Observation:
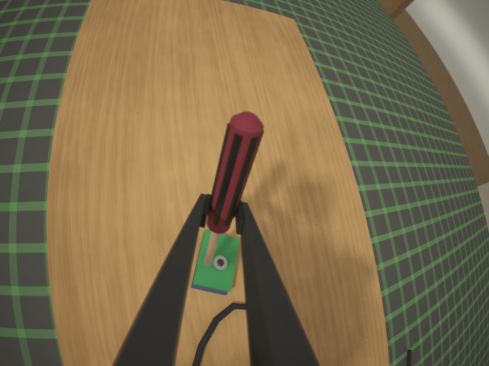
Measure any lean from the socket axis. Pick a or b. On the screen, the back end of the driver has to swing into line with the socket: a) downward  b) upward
a
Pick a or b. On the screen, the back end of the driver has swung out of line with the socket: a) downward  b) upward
b
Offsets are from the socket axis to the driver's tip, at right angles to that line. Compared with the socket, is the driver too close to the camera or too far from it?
Too close
